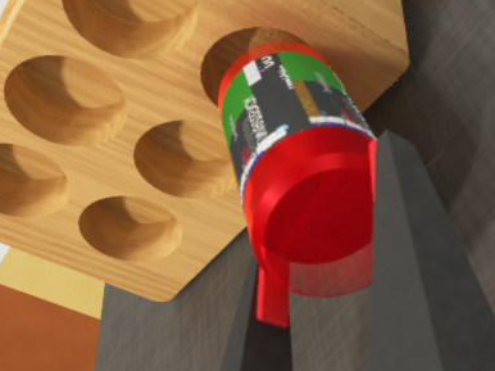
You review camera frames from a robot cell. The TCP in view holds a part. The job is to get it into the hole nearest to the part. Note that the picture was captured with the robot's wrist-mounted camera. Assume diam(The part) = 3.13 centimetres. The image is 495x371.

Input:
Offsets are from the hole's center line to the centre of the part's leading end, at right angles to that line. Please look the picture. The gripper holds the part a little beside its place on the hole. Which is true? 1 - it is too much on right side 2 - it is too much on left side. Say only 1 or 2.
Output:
1

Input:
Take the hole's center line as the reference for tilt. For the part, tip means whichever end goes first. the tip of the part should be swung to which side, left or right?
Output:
right

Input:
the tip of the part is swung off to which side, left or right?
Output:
left

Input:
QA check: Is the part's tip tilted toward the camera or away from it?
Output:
The tip is tilted 19° away from the camera.

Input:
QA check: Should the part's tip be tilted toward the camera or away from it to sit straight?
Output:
The tip should be tilted 19° toward the camera.

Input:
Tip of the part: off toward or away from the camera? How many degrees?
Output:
Away, 19°
